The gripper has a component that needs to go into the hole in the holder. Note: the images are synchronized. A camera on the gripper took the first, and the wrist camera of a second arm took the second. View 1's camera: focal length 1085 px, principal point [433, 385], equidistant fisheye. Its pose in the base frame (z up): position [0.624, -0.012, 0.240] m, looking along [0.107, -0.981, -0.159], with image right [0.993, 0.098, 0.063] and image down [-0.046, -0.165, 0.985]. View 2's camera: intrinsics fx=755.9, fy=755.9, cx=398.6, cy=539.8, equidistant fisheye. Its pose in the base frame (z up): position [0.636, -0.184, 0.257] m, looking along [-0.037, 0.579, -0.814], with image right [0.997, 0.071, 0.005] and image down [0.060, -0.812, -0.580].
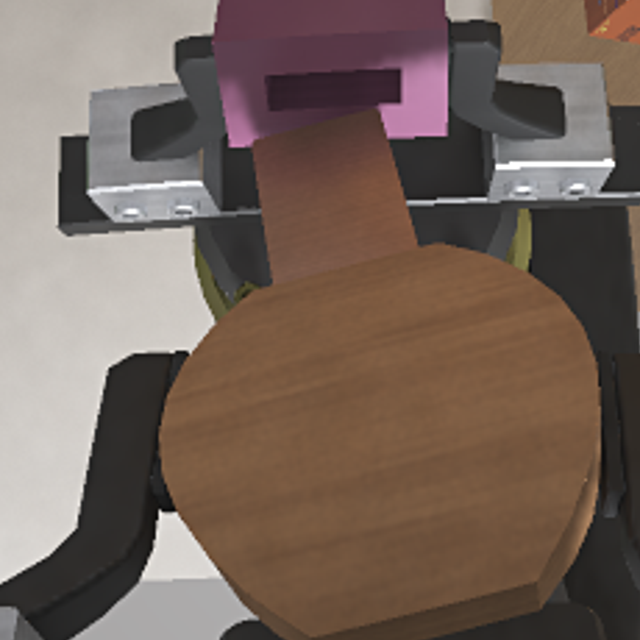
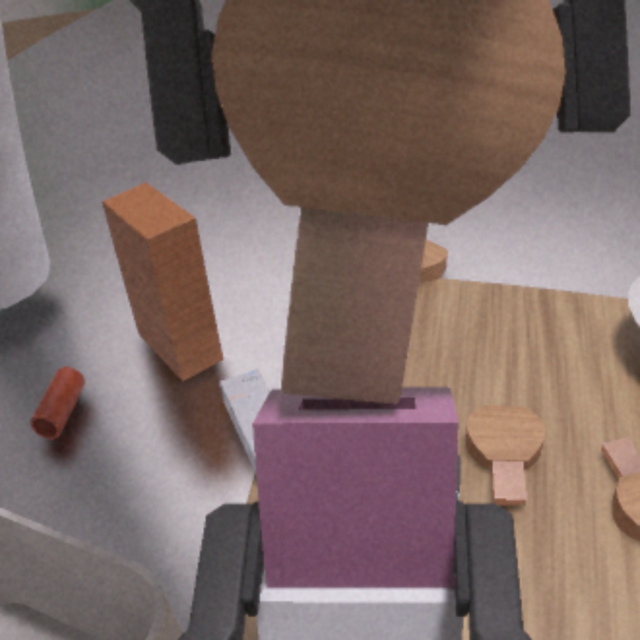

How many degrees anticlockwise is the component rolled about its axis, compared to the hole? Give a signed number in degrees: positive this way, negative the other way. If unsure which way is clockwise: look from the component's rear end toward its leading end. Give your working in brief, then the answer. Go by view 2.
Across its leading end, its midline runs from [283, 388] to [394, 398]
Matched to the hole, that would run from [284, 386] to [394, 400]
So it's rolled about 8° anticlockwise
=> 8
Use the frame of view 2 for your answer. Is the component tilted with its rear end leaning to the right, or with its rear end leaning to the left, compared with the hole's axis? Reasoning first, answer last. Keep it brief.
Leading end at [339, 393]
30 mm back along its center line: [375, 137]
If it were straight, that would be at [333, 135]
The difference has a component of 41.0 px to the right
At about 9.25 px/mm, that's 41.0 / 9.25 = 4.4 mm
Its rear end leans asin(4.4 / 30) = 8° that way, so its leading end points to the left
=> right
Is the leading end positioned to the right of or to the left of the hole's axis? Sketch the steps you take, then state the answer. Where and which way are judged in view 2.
Leading end at [339, 393], hole at [357, 403]
Gap along the axis ≈ 2.7 mm
Pushed straight in, it lands at [339, 414]
Its miss has a component of 18.1 px to the left
Scale that way ≈ 8.22 px/mm
Offset = 18.1 / 8.22 = 2.2 mm
=> left
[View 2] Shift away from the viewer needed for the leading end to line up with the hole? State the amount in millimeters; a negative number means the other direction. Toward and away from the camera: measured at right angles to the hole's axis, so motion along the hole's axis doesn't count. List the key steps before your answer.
View 2: leading end at [339, 393], hole at [357, 403]
View 1: leading end at [318, 138], hole at [333, 89]
Let g be the gap along the axis, d the offset away from view 2's camera, and s the offset to the right in view 2
s ≈ -2.2 mm
In view 2 it looks 1.3 mm out along the axis: 0.95 g + 0.3 d = 1.3
In view 1 it looks 5.2 mm out along the axis: 0.62 g - 0.78 d - 0.11 s = 5.2
Solving: g = 2.7 mm, d = -4.2 mm
=> 4.2
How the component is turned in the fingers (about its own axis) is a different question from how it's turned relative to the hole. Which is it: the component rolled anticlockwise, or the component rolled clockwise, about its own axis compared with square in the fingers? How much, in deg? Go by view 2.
7° anticlockwise
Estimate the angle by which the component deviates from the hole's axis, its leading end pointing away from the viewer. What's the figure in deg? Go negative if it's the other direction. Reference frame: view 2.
1
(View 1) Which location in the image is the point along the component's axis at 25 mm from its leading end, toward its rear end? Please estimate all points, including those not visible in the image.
[357, 315]
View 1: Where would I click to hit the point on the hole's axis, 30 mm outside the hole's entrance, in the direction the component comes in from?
[334, 306]
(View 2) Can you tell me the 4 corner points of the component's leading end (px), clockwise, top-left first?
[283, 382], [392, 393], [396, 404], [283, 393]
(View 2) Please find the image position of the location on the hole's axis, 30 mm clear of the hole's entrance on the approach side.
[354, 159]
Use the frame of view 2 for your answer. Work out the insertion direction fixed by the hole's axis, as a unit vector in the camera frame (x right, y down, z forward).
[0.00, 0.88, 0.47]
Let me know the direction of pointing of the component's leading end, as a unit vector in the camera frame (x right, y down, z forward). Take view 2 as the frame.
[-0.15, 0.87, 0.47]
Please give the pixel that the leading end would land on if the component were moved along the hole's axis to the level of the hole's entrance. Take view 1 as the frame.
[318, 121]
